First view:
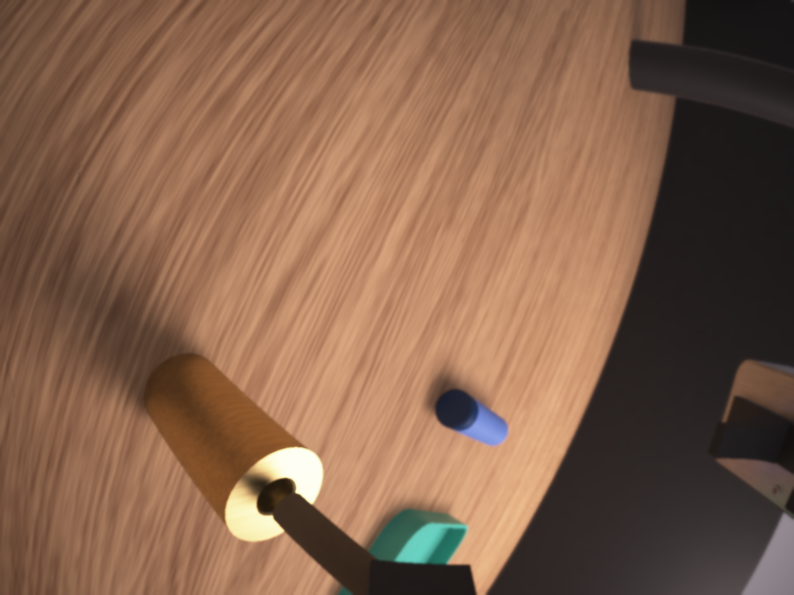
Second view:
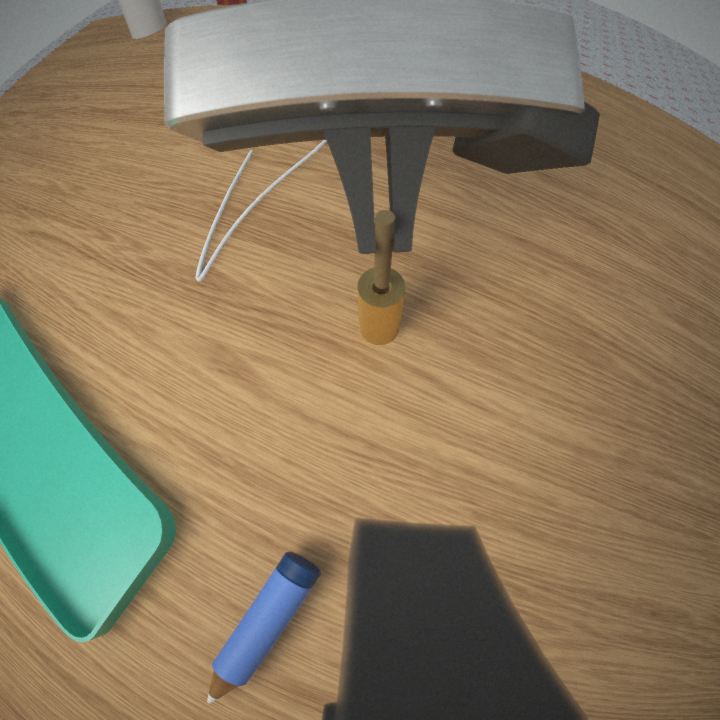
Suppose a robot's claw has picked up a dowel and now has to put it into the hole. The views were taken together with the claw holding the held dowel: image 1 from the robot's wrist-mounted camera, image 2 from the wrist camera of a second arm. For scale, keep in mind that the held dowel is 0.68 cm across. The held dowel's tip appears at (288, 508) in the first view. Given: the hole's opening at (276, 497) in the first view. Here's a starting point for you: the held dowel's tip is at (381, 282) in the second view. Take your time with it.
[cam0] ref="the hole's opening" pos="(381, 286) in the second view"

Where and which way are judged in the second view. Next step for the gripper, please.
It's lined up and straight, so push it straight in.
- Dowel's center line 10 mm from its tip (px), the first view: (326, 543)
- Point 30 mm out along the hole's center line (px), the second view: (383, 245)
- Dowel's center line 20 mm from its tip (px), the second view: (383, 255)
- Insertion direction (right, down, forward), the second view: [0.01, 0.36, 0.93]
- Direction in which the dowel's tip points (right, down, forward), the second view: [0.01, 0.36, 0.93]
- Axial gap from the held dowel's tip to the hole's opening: 3.5 mm
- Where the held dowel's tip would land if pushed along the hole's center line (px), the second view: (381, 286)
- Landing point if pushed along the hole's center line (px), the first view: (276, 496)
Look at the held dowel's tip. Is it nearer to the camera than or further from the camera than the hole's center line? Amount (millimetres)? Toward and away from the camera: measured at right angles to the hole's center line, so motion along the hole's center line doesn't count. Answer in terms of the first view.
0.1 mm nearer
